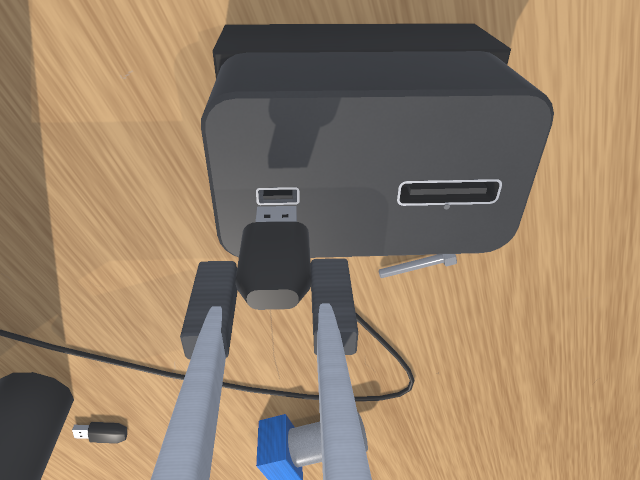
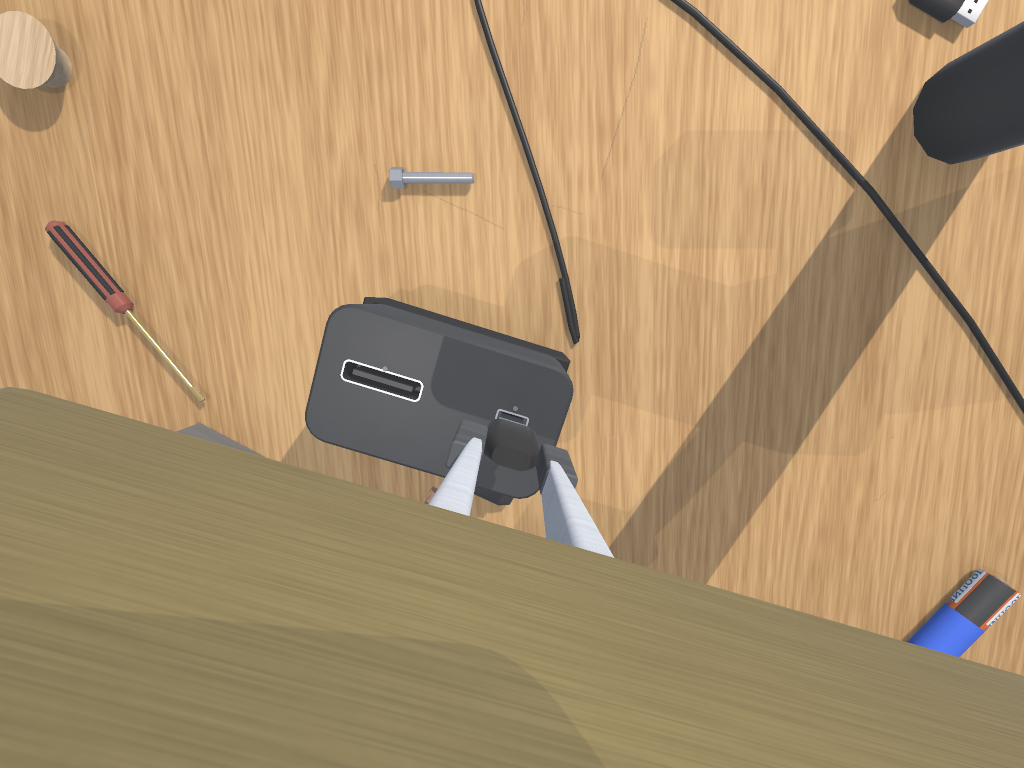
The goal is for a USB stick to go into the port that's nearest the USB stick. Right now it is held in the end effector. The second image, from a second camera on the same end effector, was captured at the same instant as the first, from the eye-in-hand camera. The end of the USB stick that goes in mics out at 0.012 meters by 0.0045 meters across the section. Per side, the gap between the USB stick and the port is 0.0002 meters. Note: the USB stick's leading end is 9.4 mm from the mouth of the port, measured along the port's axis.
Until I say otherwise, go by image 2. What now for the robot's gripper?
It's lined up and straight, so push it straight in.
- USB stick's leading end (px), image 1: (277, 211)
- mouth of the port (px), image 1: (277, 196)
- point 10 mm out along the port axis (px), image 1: (277, 213)
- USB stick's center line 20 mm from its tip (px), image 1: (275, 252)
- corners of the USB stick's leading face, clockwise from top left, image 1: (257, 206), (296, 205), (296, 217), (258, 218)
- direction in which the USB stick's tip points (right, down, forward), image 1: [-0.04, -0.60, 0.80]
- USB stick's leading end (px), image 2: (511, 426)
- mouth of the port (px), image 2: (511, 420)
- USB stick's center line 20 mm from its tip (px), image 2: (511, 441)
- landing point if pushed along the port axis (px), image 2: (511, 420)
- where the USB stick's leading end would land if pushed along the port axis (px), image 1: (277, 196)
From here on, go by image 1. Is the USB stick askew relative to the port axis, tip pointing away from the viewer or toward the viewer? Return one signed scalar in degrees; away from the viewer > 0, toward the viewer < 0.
0
